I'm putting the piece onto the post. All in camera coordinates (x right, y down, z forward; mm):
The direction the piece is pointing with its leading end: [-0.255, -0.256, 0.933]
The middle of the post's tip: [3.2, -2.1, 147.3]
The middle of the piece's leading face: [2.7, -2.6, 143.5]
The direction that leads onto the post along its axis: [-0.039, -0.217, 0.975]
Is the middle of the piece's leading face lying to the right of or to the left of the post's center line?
left

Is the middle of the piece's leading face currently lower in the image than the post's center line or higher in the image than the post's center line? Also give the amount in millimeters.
1.3 mm higher

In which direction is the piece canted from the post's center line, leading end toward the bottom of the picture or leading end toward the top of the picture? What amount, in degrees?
3° up

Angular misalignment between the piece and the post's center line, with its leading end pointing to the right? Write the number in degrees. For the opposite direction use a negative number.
-13
